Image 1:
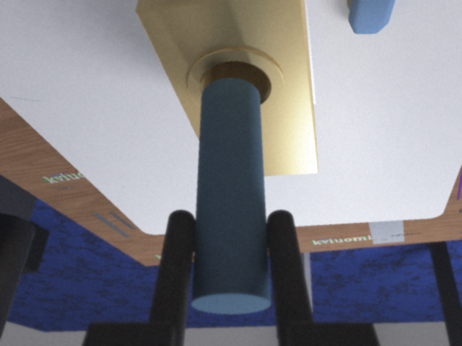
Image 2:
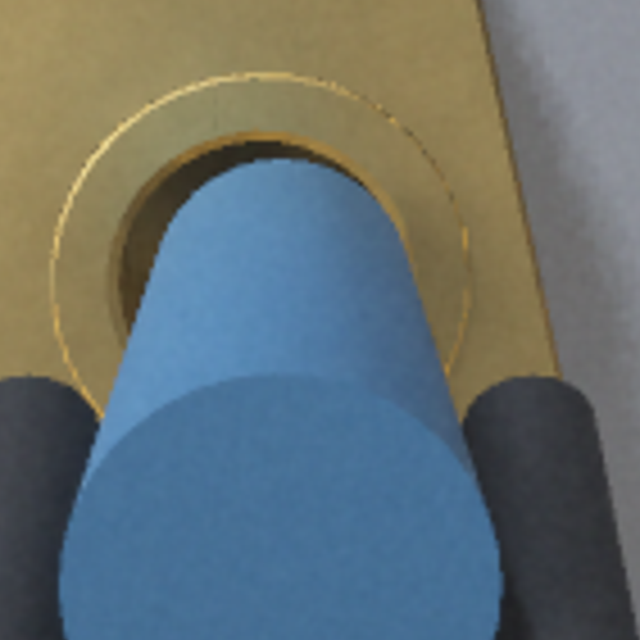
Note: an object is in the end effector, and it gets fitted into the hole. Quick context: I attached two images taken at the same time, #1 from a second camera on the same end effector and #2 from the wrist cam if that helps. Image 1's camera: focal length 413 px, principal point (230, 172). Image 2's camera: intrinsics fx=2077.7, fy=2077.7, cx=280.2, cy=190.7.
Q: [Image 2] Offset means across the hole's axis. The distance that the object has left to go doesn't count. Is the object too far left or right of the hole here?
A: right
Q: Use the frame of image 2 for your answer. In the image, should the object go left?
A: Yes
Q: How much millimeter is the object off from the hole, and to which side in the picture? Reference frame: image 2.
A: 2 mm to the right
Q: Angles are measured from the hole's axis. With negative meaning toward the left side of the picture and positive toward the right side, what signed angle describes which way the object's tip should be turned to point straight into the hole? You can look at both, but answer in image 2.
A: -3°
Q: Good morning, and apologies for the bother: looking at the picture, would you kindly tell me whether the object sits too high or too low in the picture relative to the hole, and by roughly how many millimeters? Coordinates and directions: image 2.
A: Too high, by 1 mm
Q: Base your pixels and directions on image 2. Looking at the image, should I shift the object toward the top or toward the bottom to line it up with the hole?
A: Shift it toward the bottom of the image.
